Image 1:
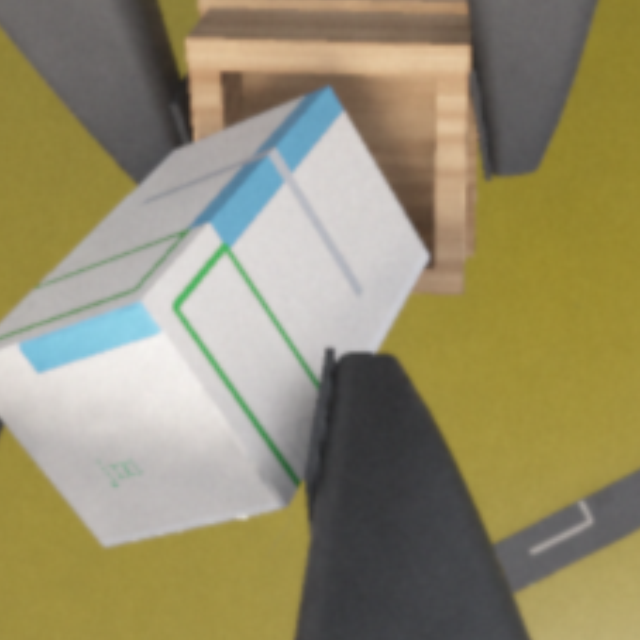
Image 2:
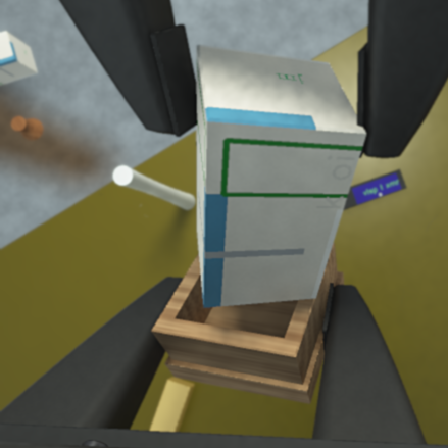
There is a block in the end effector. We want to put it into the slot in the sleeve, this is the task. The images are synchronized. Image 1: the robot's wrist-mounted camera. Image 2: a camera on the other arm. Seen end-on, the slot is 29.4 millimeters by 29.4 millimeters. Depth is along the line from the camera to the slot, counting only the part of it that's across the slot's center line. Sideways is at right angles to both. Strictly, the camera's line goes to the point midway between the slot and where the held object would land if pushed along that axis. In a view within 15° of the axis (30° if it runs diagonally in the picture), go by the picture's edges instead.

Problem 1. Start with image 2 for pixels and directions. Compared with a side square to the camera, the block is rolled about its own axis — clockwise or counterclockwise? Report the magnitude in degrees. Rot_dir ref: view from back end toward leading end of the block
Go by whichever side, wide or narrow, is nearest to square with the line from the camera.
13 degrees counterclockwise

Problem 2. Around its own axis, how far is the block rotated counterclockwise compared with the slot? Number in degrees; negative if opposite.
+29

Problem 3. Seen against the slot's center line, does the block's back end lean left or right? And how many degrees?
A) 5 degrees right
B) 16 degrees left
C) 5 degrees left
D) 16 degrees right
D

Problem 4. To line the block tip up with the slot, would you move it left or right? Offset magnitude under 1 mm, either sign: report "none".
Left

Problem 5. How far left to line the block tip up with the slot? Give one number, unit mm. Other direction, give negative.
+3

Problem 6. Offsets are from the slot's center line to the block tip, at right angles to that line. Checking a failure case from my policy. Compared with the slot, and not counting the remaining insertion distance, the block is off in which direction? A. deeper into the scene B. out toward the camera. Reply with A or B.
B

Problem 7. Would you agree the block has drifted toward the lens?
Yes

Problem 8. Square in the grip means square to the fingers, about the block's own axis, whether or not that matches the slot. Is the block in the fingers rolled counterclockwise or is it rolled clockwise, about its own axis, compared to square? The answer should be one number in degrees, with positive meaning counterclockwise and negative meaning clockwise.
+30
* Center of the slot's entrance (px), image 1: (331, 174)
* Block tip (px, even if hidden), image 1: (302, 201)
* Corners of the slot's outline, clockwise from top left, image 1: (219, 70), (437, 76), (434, 269), (234, 264)
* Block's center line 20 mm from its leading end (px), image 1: (238, 284)
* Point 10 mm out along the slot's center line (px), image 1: (322, 204)
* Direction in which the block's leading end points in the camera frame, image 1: [0.28, -0.54, 0.80]
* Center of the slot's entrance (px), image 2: (250, 282)
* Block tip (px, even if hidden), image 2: (254, 262)
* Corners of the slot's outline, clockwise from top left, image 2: (222, 236), (316, 250), (284, 338), (174, 318)
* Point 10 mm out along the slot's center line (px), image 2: (241, 258)
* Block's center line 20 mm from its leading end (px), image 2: (262, 203)
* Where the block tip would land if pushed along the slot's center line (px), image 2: (261, 282)
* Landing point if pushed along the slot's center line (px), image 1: (310, 176)

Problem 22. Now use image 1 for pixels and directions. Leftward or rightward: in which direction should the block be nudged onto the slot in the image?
Rightward

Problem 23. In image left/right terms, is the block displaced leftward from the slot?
Yes
